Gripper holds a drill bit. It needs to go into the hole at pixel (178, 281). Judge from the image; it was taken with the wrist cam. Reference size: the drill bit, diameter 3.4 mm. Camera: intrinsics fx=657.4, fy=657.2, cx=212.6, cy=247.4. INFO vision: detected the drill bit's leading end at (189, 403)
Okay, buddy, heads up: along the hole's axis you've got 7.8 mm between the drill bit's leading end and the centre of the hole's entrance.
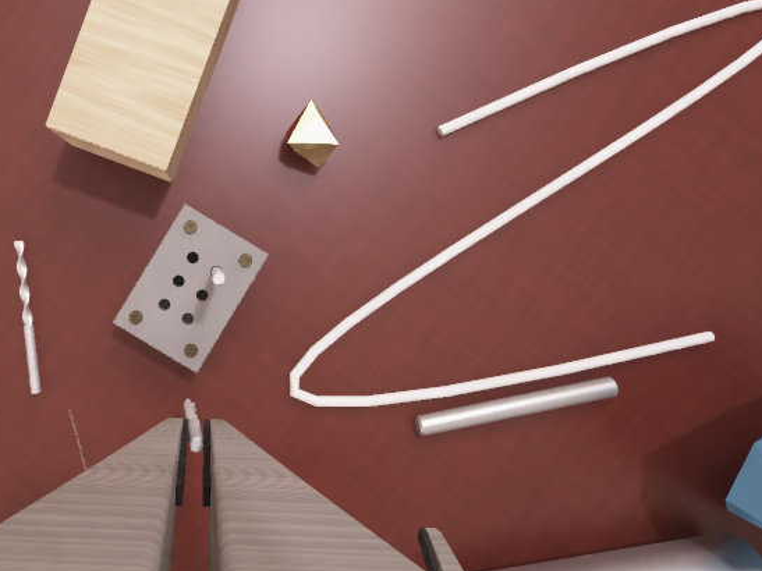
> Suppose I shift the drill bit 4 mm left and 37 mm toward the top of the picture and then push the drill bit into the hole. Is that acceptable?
No. Swing the drill bit's back end 3.3° left and 3.8° toward the bottom of the picture, pivoting on its leading end. Then make that move, and slide it straight in.
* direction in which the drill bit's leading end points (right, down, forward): [-0.07, 0.06, 1.00]
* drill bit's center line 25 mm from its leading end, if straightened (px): (187, 426)
